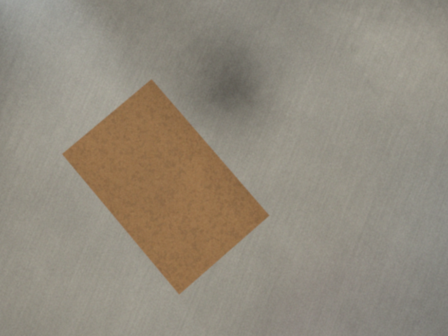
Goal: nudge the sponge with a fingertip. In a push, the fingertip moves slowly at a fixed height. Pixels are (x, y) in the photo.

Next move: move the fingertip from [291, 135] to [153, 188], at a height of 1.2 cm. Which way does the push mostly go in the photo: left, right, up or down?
left

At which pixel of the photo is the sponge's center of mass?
[166, 184]

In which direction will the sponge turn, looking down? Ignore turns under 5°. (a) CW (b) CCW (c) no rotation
c
